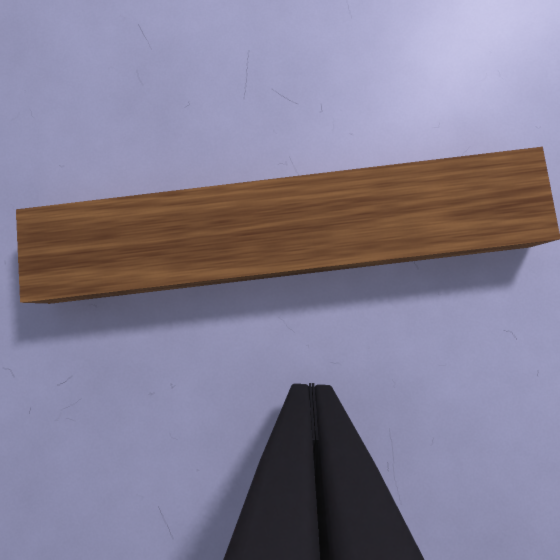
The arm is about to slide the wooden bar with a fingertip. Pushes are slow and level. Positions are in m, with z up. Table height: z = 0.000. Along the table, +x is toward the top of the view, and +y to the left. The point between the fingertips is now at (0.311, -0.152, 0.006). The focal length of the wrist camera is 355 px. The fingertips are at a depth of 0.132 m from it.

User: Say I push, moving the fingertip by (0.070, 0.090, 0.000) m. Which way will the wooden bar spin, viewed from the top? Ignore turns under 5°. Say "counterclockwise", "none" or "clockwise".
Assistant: clockwise

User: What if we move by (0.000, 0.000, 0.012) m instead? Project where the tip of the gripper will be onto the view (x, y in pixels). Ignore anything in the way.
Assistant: (312, 410)
